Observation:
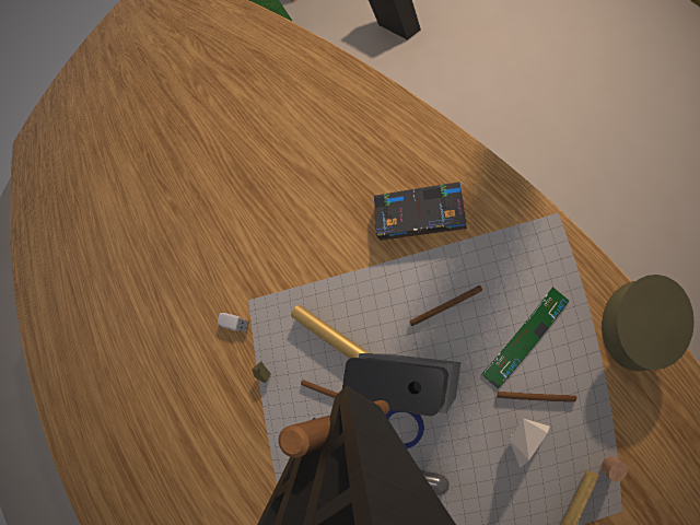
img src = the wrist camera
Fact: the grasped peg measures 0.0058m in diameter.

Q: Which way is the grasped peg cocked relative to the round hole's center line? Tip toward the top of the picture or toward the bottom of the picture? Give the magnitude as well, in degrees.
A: 2° down
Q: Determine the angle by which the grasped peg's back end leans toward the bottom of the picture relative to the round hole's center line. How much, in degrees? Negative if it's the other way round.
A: -2
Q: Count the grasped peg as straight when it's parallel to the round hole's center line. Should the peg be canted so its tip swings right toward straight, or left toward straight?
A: Right
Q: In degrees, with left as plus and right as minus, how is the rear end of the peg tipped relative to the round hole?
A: -3°
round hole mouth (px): (414, 387)
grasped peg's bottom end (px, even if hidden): (381, 408)
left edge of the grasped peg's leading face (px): (375, 408)
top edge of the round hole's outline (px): (414, 381)
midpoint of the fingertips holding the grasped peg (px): (341, 417)
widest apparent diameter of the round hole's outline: 13 px
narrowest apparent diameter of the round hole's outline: 13 px
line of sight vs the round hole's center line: 11°
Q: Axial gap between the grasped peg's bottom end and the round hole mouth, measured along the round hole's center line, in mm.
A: Can't tell exactly from nearly end-on: roughly 79 to 102 mm. A side view would help.
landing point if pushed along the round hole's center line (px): (420, 388)
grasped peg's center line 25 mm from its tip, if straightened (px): (358, 419)
